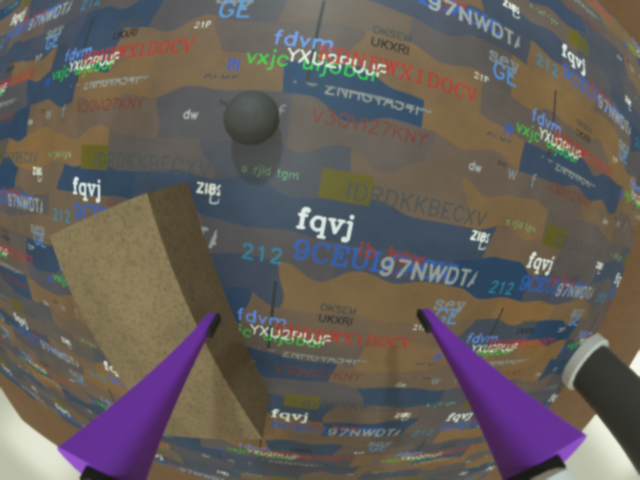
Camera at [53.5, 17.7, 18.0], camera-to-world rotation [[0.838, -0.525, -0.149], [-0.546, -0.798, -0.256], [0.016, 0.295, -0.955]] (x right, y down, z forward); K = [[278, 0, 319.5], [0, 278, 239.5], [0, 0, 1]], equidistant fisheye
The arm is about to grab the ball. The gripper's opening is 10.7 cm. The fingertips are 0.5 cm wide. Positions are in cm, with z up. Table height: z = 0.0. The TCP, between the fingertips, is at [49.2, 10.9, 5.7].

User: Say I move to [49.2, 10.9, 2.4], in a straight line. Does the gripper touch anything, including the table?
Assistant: No
